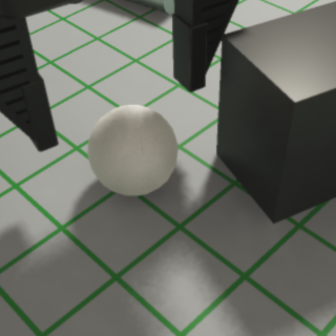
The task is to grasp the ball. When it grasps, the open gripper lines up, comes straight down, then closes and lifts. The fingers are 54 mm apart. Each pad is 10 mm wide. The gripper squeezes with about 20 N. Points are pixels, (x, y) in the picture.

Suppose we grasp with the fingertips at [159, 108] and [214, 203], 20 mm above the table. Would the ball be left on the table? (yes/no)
yes
